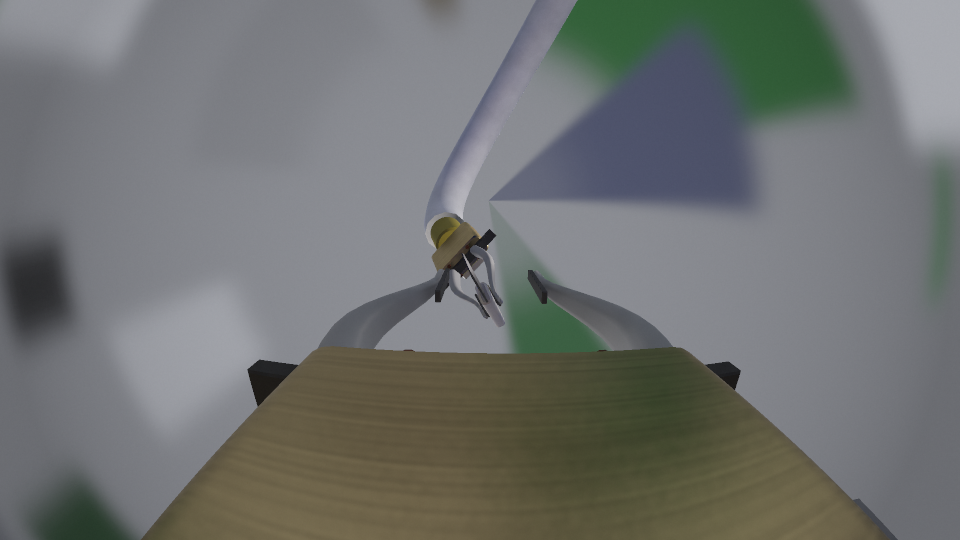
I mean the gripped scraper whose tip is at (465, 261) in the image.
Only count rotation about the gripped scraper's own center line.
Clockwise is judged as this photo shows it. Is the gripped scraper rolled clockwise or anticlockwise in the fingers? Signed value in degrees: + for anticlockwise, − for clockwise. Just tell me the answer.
-17
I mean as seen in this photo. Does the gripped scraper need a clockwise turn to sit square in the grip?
no
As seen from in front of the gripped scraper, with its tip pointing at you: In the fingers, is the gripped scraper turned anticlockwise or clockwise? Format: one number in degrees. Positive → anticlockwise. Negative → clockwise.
-17
